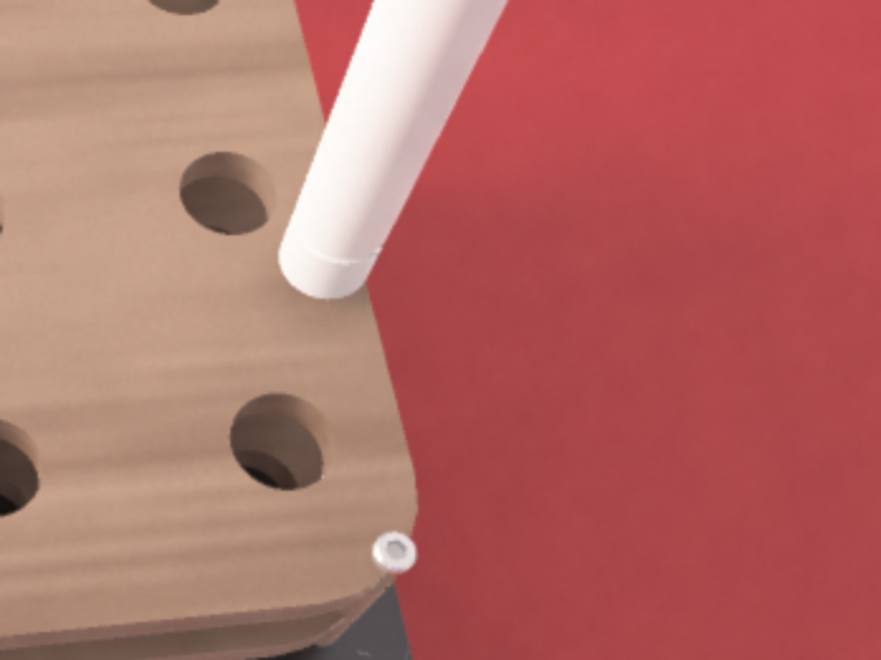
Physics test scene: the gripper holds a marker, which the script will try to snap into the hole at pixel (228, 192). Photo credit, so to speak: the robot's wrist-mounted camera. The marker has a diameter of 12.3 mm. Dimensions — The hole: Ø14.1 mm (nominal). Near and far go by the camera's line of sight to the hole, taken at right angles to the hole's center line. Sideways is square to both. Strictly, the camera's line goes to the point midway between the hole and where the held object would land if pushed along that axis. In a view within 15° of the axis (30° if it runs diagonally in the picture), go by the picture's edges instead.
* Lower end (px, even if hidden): [322, 263]
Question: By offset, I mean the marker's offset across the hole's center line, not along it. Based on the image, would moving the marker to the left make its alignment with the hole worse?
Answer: No
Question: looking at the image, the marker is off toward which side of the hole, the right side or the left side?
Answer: the right side
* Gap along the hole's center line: 1.9 mm
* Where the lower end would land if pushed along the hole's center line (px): [318, 271]
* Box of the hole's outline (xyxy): [179, 151, 277, 235]
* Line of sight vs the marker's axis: 35°
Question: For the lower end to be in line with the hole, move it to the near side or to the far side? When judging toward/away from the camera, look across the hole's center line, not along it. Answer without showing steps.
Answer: Far side
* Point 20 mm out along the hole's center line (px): [261, 101]
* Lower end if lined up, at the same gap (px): [231, 184]
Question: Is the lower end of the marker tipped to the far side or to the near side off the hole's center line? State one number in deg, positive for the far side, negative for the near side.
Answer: 1
